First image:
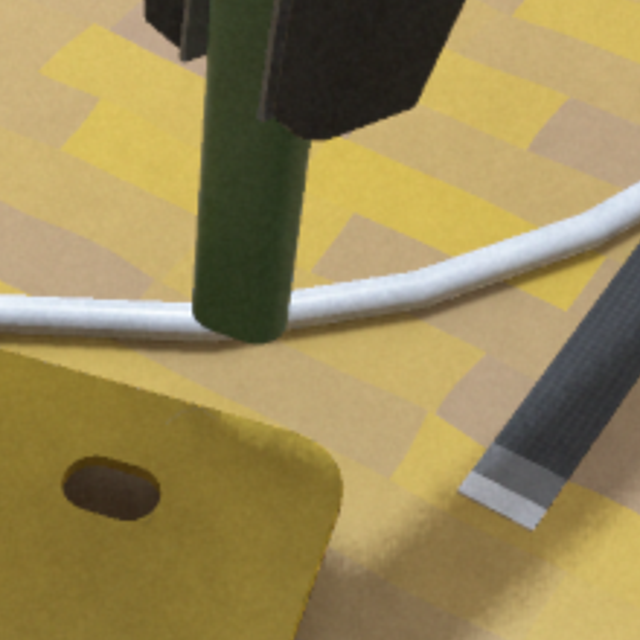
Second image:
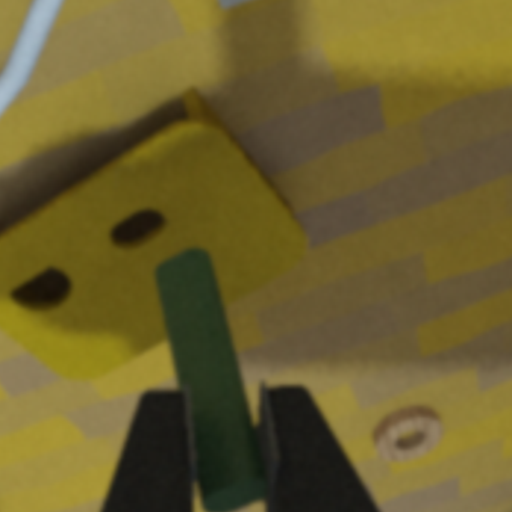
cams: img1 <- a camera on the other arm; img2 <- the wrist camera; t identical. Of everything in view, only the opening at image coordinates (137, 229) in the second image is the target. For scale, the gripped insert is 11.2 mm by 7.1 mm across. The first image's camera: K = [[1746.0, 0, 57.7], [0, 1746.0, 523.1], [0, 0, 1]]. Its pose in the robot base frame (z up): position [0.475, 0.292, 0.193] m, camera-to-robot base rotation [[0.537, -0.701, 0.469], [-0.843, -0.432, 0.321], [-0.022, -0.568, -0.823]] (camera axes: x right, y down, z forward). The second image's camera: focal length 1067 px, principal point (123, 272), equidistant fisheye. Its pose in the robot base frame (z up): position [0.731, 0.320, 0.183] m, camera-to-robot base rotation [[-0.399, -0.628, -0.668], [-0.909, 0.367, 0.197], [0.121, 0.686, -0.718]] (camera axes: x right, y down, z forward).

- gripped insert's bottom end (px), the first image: (239, 314)
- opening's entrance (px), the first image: (111, 487)
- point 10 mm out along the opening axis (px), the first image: (111, 439)
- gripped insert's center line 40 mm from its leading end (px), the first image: (266, 34)
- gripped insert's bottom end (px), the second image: (182, 267)
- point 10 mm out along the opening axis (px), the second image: (144, 261)
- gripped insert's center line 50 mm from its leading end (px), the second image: (234, 491)
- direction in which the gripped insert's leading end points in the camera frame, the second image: [-0.12, -0.69, 0.72]
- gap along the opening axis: 27.5 mm
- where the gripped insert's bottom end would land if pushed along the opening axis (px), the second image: (161, 174)
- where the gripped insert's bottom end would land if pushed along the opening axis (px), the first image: (225, 459)

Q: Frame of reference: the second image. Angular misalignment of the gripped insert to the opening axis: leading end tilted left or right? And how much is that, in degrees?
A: 0°

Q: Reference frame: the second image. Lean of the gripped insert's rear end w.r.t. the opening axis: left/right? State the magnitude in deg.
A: 0°

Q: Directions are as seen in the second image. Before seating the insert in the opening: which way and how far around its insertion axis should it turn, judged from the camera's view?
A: counterclockwise 4°

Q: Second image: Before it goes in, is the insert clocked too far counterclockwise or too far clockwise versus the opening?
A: clockwise

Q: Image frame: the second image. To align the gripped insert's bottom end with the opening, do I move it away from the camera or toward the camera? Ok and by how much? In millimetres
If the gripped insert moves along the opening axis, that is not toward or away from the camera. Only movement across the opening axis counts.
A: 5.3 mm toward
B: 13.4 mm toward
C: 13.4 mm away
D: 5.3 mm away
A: C

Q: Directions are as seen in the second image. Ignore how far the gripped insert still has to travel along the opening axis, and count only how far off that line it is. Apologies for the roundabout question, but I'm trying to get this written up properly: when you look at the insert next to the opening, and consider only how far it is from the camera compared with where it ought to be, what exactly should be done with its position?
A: Move it farther from the camera

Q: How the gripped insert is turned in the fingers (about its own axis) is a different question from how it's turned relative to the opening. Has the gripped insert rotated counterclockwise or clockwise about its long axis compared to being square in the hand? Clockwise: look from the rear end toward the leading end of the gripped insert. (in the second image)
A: counterclockwise

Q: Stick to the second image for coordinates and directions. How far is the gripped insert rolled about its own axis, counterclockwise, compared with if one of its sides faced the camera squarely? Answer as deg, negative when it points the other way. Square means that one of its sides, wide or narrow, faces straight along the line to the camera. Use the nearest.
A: +19
